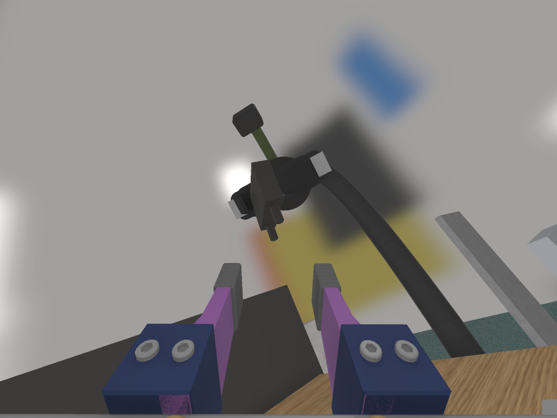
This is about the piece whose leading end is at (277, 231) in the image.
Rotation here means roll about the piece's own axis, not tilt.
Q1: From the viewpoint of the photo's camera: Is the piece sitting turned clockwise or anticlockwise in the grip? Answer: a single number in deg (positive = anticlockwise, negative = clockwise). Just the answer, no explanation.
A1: -30

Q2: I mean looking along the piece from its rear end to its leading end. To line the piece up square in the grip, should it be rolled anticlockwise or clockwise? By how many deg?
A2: 30 degrees clockwise

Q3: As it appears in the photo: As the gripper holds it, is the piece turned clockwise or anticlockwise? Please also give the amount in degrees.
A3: 30 degrees clockwise

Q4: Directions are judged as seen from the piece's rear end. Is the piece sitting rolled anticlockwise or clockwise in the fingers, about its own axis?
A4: anticlockwise
